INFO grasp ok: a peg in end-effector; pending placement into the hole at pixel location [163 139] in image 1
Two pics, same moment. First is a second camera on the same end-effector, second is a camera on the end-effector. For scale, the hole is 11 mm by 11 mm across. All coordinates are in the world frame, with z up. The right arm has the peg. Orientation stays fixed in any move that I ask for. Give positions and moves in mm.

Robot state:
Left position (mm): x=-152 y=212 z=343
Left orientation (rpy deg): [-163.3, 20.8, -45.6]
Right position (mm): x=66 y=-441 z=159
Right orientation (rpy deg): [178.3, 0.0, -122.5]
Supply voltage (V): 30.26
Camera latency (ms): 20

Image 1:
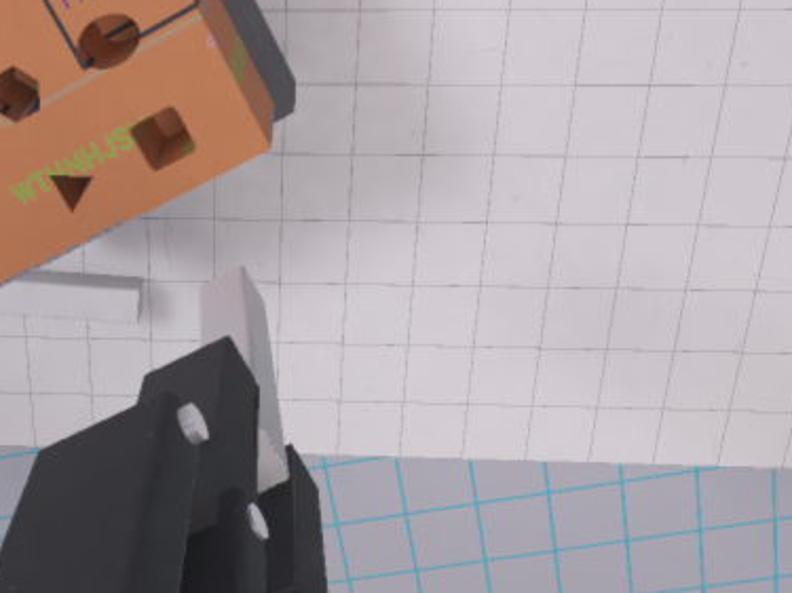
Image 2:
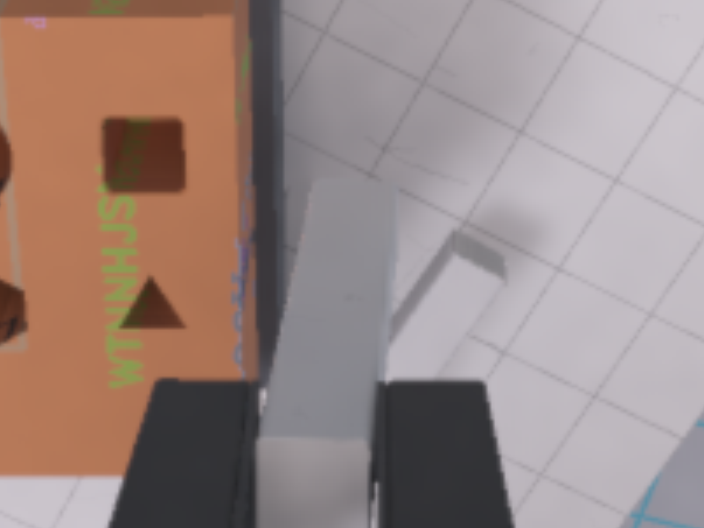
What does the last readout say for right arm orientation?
[178.3, 0.0, -122.5]

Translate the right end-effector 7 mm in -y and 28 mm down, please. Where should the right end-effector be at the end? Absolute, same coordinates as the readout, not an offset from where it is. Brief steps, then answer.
Now at x=66 y=-441 z=159
Move by x=0 y=-7 z=-28
x: 66 + 0 = 66
y: -441 - 7 = -448
z: 159 - 28 = 131
=> x=66 y=-448 z=131
